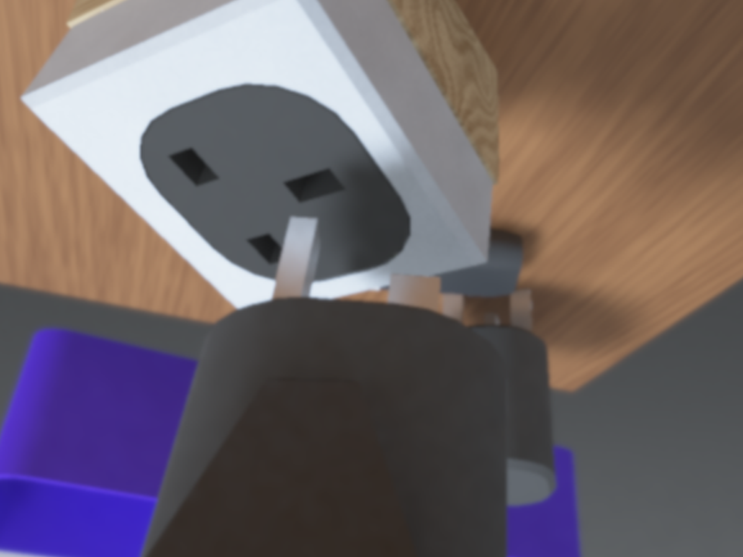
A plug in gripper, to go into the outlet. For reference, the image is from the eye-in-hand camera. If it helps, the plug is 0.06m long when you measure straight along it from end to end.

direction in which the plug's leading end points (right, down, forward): [0.09, -0.75, 0.66]
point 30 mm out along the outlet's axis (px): [228, 345]

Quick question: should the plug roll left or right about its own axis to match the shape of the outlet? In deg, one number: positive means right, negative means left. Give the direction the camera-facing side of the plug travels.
-28
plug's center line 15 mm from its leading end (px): [358, 356]

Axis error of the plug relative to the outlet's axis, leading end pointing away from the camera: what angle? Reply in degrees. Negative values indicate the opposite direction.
0
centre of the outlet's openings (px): [277, 197]
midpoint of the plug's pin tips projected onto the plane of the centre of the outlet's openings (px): [379, 228]
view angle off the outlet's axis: 49°

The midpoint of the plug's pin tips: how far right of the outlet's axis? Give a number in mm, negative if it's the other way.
18.2

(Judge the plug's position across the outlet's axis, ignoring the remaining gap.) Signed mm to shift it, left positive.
18.2 mm
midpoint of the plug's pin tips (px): [369, 277]

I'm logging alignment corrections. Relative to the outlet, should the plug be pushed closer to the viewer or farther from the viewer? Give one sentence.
It should be pushed closer to the viewer.

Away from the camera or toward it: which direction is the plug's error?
Away from the camera.
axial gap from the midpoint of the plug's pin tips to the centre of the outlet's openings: 10.9 mm
